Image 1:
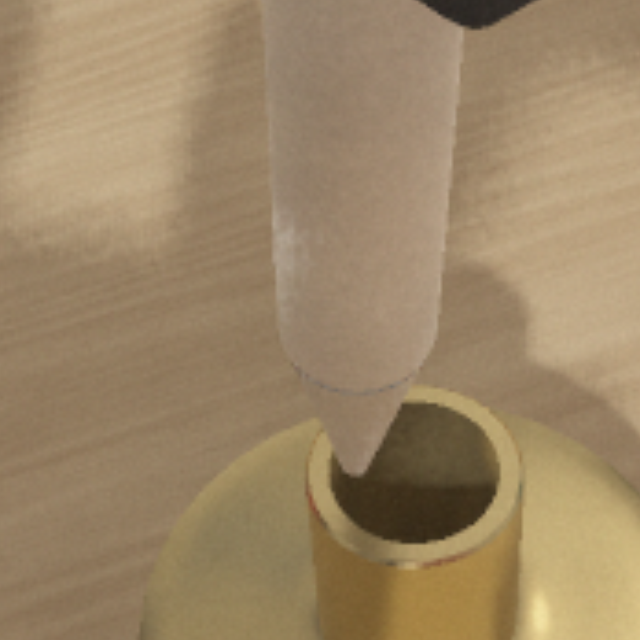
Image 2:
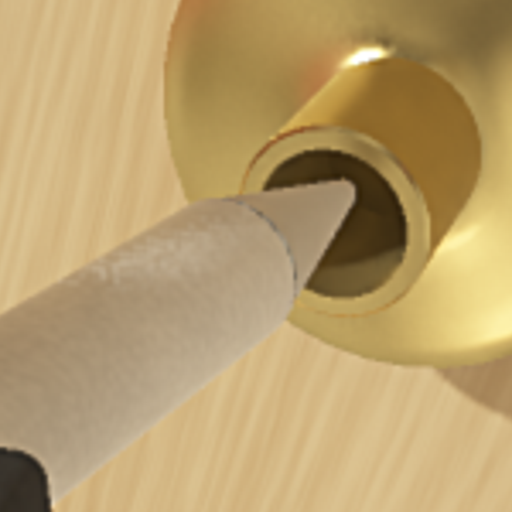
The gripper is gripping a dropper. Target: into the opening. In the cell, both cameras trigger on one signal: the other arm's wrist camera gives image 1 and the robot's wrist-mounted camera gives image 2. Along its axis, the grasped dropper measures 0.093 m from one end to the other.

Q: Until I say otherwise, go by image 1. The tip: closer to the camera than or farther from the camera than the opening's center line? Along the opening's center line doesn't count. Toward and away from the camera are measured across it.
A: closer
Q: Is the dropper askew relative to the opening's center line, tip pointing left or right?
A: left
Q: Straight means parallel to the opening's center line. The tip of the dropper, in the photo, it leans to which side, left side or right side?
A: left
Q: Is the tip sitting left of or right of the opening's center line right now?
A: left
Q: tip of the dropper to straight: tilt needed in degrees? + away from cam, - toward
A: -8°
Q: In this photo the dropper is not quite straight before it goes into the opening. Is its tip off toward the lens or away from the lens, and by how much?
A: Away from the lens, 8°
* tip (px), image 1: (354, 463)
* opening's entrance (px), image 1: (413, 470)
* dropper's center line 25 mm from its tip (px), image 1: (357, 307)
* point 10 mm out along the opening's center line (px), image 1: (412, 401)
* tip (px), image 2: (344, 192)
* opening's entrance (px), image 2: (332, 225)
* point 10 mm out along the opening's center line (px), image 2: (300, 265)
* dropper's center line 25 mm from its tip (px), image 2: (215, 280)
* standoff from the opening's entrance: 3.2 mm
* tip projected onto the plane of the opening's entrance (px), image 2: (354, 180)
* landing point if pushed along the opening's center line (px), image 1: (356, 485)
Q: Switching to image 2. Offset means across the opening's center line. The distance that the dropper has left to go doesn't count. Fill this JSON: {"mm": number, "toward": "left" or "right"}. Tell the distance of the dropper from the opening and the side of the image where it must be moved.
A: {"mm": 2.4, "toward": "left"}
